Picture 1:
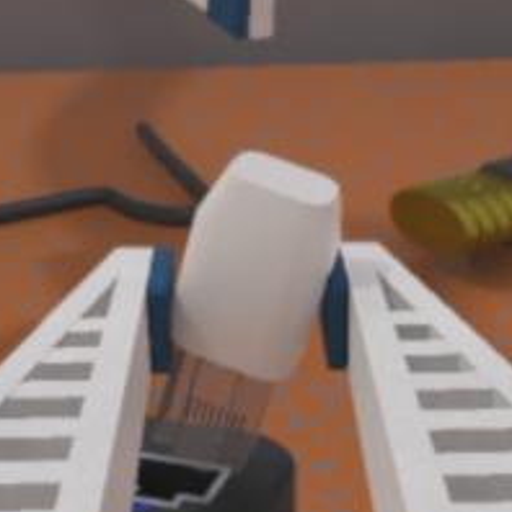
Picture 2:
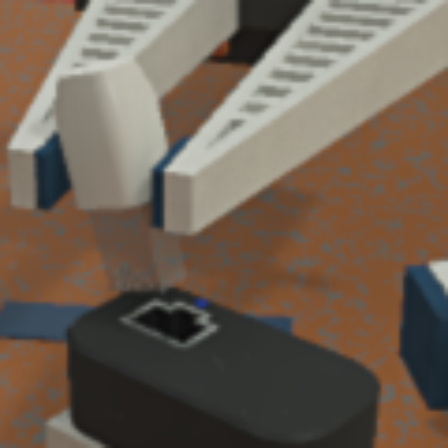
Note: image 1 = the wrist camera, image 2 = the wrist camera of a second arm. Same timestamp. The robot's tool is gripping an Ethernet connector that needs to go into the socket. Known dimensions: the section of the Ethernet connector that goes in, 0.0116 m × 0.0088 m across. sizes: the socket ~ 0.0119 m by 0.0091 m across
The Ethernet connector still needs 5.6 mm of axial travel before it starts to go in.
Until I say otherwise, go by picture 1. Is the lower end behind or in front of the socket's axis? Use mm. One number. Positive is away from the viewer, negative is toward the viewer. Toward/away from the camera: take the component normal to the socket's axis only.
-1.9

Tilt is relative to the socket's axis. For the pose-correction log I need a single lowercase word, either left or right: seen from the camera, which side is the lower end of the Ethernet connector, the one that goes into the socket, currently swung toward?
left

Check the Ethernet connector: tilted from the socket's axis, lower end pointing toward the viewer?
no
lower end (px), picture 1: (202, 444)
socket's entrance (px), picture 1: (169, 476)
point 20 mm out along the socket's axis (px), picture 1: (161, 332)
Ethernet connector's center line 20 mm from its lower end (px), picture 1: (244, 308)
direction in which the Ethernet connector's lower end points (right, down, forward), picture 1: [-0.25, 0.83, 0.50]
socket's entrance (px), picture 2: (169, 324)
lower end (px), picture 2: (148, 285)
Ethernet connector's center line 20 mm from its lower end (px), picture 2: (120, 169)
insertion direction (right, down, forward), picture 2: [0.04, 0.84, 0.53]
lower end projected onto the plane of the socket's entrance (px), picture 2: (148, 314)
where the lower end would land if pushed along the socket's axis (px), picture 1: (204, 482)

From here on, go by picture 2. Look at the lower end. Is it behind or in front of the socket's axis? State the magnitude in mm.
3.1 mm behind

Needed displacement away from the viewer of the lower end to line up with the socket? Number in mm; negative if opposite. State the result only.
-3.1

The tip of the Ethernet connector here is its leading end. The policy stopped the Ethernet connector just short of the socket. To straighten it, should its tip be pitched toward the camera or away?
Its tip should be pitched away from the camera.
